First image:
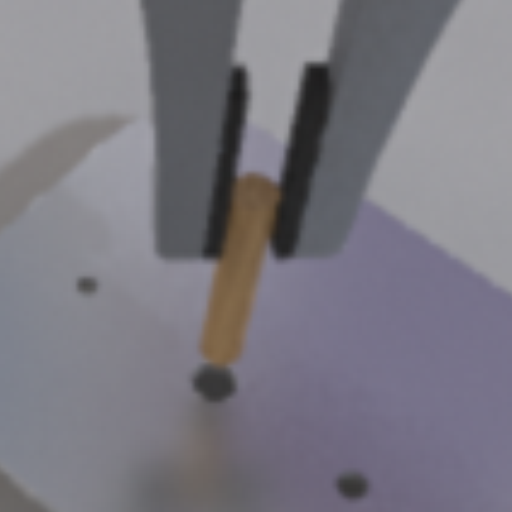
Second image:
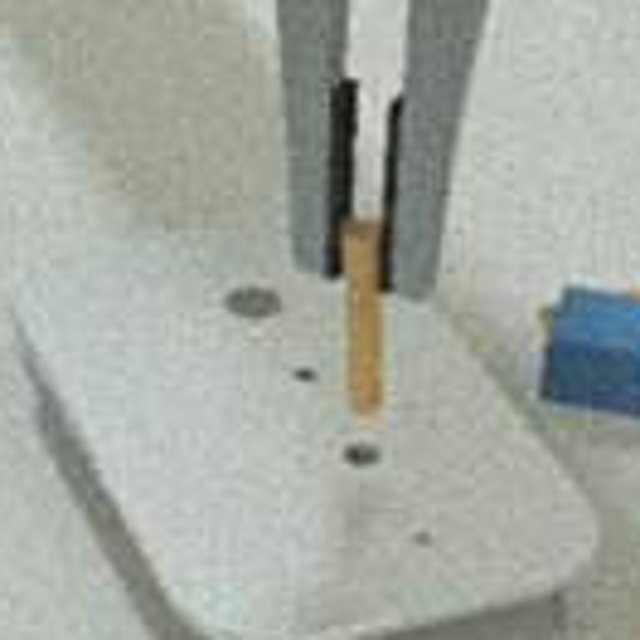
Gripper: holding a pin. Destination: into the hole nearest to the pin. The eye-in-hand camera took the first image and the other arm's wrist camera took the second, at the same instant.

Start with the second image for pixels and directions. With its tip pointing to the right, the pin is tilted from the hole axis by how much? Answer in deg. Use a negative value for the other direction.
3

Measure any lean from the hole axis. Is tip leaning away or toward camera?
away

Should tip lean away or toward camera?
toward
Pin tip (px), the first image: (220, 348)
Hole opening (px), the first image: (214, 381)
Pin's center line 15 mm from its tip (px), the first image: (238, 267)
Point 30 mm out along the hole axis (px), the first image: (241, 234)
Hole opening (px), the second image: (361, 454)
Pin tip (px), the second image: (364, 405)
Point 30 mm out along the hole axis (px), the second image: (372, 257)
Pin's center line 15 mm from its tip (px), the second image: (363, 310)
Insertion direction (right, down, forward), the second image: [-0.03, 0.71, 0.70]
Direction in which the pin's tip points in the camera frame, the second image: [0.03, 0.68, 0.73]
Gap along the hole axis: 7.8 mm
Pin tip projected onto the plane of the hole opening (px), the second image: (361, 453)
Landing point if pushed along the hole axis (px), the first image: (214, 381)
